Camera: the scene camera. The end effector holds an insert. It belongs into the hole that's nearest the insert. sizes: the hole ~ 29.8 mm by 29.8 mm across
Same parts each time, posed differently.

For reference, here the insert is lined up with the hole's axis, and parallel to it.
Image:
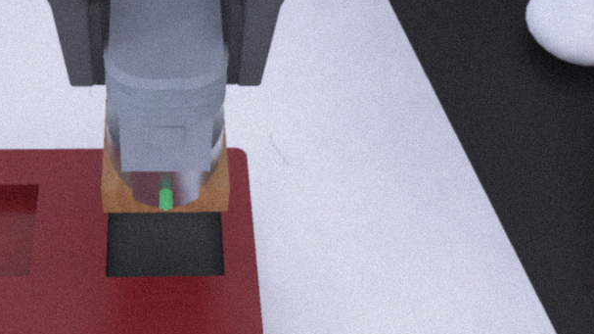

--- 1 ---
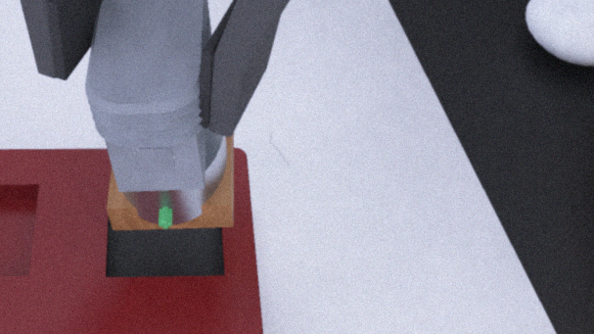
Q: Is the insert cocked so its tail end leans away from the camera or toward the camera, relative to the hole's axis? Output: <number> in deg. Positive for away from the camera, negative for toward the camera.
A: 0

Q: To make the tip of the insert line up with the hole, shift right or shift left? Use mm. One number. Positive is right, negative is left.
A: -2.8

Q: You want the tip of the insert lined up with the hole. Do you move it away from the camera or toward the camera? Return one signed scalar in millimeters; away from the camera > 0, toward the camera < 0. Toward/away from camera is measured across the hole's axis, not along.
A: +0.3

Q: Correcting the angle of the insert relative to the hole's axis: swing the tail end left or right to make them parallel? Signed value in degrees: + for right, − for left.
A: +8

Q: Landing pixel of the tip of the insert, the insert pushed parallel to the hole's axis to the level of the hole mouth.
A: (175, 227)

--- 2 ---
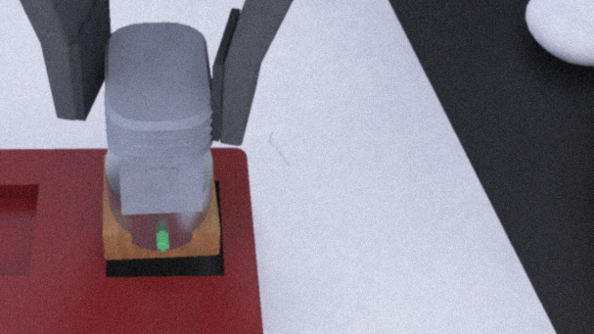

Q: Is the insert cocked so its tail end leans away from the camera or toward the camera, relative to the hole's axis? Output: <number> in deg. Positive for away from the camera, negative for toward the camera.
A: +8

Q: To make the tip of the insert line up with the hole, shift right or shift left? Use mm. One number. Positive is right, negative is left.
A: +1.3

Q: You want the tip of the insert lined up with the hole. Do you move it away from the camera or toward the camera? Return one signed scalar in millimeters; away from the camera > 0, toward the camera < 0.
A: -1.5

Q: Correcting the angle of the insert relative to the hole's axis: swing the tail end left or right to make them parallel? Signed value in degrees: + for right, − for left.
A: 0

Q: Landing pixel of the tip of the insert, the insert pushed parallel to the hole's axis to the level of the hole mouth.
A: (159, 221)

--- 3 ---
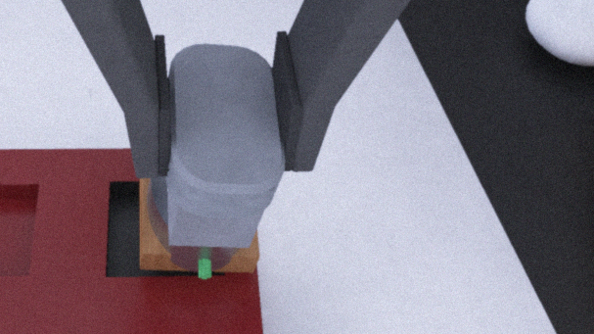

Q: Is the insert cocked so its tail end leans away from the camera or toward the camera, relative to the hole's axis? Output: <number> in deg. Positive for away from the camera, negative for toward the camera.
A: -5

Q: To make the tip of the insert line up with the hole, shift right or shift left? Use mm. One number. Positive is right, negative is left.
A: -7.5

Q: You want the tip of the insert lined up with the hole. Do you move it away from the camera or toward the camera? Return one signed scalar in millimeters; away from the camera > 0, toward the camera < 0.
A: +1.0

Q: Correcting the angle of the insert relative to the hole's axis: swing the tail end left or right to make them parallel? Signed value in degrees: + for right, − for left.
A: -7

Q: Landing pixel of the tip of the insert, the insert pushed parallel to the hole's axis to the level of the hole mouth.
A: (193, 230)
